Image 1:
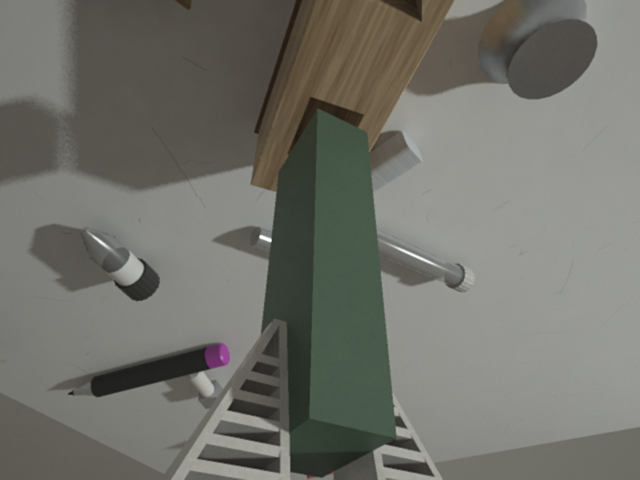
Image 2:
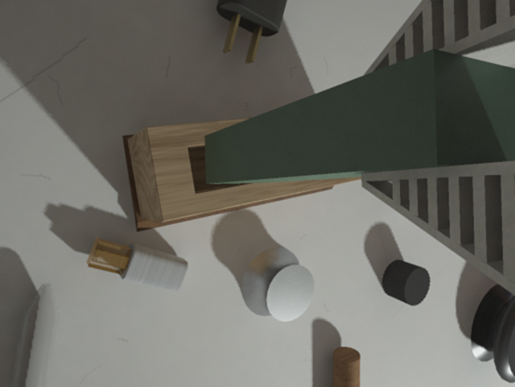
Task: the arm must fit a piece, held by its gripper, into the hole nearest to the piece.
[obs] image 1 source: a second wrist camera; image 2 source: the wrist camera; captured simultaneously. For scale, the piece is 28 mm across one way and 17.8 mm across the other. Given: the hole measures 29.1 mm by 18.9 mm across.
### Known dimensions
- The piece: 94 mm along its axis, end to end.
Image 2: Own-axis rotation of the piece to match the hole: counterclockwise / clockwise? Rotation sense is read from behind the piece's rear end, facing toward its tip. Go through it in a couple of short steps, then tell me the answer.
Across its tip, its midline runs from (238, 137) to (239, 183)
Matched to the hole, that would run from (235, 137) to (242, 182)
So it's rolled about 8° clockwise
Final answer: counterclockwise

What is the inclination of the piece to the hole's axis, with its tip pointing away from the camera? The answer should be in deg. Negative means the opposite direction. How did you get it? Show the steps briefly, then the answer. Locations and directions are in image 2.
If it were straight, the piece would be seen about 27° from end-on
It's seen about 27° from end-on
Its rear end leans 27 - 27 = 0°
Final answer: 0

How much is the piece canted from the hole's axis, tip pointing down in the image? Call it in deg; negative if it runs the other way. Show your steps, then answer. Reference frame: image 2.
Tip at (239, 160)
50 mm back along its center line: (322, 144)
If it were straight, that would be at (322, 145)
The difference has a component of 0.5 px up in the image
At about 3.7 px/mm, that's 0.5 / 3.7 = 0.1 mm
Its rear end leans asin(0.1 / 50) = 0° that way
Final answer: 0

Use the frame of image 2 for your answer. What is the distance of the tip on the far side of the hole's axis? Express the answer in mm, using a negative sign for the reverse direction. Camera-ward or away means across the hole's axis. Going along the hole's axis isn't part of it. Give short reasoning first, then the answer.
Image 2: tip at (239, 160), hole at (224, 164)
Image 1: tip at (321, 152), hole at (321, 140)
Let g be the gap along the axis, d the offset away from image 2's camera, and s the offset downward in image 2
s ≈ -0.8 mm
In image 2 it looks 5.7 mm out along the axis: 0.42 g + 0.91 d + 0.01 s = 5.7
In image 1 it looks 4.0 mm out along the axis: 0.59 g - 0.76 d + 0.26 s = 4.0
Solving: g = 9.5 mm, d = 1.9 mm
Final answer: 1.9

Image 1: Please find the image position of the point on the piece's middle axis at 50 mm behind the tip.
(319, 273)

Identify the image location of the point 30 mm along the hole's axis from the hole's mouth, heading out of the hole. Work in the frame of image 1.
(321, 200)

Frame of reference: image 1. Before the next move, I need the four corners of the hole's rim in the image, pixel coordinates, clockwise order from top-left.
(310, 96), (364, 114), (331, 178), (283, 163)

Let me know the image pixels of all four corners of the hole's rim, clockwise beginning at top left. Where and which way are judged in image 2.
(187, 145), (252, 138), (258, 182), (195, 194)

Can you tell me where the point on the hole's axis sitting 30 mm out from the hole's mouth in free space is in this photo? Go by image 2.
(261, 158)

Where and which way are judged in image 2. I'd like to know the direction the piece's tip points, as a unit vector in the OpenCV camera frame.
[-0.49, 0.02, 0.87]

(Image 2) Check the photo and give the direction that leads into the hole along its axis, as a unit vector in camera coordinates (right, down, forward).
[-0.48, 0.01, 0.88]

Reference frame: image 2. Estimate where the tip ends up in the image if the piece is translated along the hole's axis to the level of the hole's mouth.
(228, 162)

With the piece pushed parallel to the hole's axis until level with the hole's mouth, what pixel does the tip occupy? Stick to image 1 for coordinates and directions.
(321, 135)
